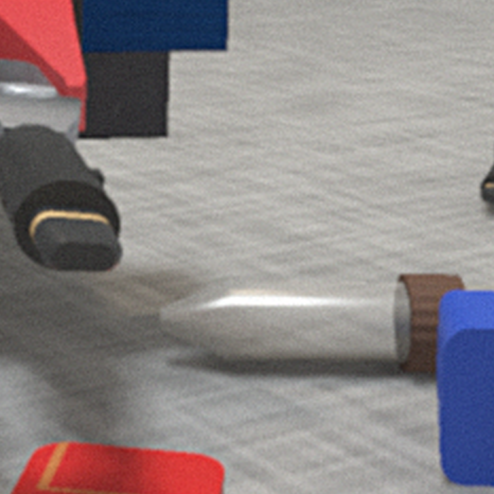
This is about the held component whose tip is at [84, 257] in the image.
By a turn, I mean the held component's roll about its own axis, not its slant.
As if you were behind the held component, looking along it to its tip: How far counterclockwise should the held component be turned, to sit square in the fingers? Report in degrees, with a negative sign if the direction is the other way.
-6

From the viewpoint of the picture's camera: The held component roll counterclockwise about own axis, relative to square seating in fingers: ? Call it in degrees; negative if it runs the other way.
-6
